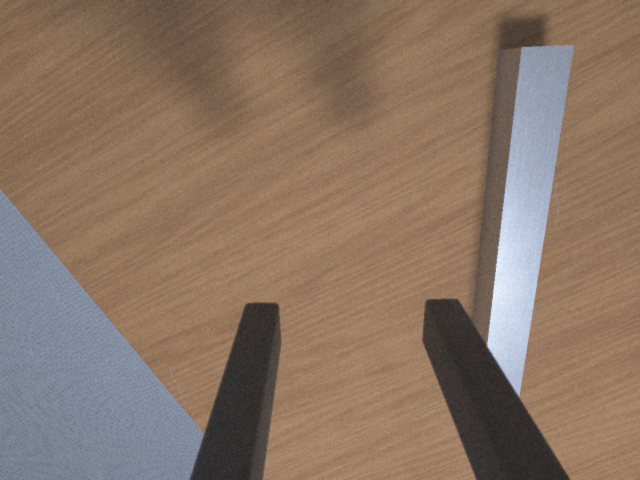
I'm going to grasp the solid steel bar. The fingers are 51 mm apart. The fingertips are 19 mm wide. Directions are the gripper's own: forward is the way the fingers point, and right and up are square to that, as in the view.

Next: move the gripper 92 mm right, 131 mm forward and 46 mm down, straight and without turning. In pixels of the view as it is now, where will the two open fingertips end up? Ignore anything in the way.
[435, 275] and [510, 273]

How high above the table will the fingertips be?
-4 mm

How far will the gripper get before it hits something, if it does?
About 124 mm

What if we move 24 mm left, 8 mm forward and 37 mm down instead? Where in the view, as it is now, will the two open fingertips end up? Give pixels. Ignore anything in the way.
[228, 391] and [353, 389]

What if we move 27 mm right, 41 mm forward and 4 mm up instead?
[347, 264] and [462, 261]

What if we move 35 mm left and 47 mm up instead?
[163, 198] and [323, 194]

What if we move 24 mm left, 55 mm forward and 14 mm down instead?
[242, 287] and [346, 285]
